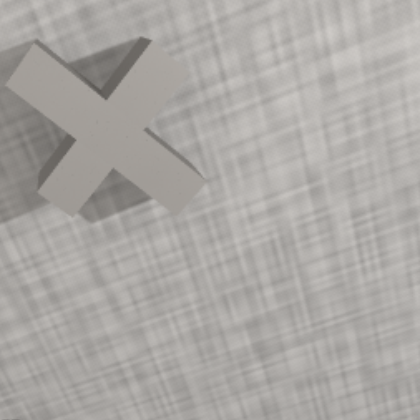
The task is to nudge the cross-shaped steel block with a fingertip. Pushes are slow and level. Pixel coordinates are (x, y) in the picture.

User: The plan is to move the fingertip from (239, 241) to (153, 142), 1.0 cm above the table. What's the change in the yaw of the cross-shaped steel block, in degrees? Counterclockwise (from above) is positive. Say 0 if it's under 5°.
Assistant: 8
